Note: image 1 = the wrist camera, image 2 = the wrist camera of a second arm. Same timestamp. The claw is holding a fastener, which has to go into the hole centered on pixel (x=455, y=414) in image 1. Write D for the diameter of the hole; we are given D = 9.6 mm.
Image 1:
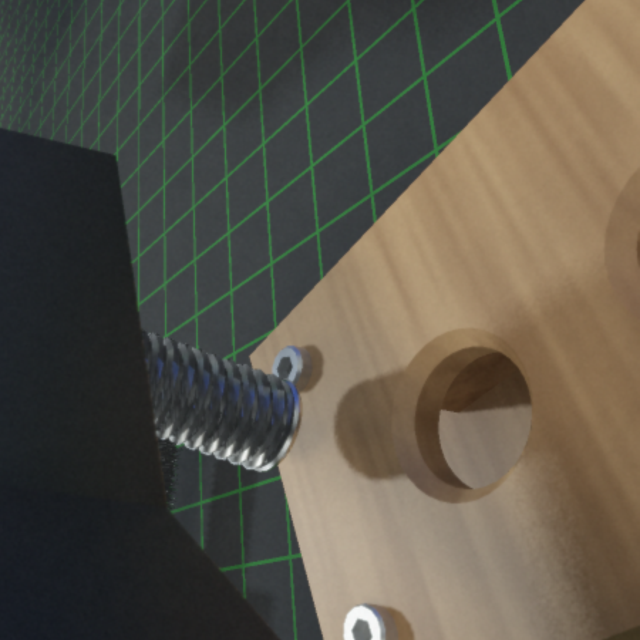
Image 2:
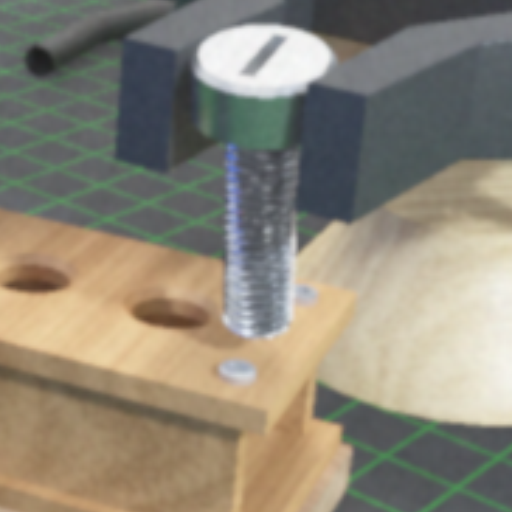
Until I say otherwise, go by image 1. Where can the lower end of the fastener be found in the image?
[275, 426]
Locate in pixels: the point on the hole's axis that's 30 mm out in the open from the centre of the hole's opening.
[33, 332]
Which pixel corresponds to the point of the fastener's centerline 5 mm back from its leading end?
[219, 407]
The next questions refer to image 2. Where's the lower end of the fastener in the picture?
[257, 320]
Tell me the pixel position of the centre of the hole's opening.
[171, 307]
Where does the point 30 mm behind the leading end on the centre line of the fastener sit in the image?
[263, 88]
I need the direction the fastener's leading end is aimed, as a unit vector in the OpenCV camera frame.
[0.03, 0.88, 0.48]
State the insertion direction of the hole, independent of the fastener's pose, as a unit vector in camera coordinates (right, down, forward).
[-0.05, 0.94, 0.34]
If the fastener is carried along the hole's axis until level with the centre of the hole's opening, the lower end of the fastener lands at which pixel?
[254, 352]
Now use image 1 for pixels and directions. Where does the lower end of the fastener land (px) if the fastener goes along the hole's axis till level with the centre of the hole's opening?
[319, 434]
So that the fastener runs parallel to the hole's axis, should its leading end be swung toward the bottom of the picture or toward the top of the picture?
Up
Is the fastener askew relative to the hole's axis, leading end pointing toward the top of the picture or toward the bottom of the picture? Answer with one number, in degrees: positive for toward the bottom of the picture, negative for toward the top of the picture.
+8
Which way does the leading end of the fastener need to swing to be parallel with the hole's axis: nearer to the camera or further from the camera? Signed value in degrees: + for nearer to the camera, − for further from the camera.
-6
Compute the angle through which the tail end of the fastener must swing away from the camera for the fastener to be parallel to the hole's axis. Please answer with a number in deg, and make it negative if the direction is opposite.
-6
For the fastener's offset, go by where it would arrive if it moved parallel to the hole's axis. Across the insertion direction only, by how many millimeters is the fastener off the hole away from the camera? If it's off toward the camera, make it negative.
+14 mm
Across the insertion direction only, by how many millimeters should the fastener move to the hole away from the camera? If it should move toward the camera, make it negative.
-14 mm
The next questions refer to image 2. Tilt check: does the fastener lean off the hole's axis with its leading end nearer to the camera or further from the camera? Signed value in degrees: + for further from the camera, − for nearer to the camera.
+10
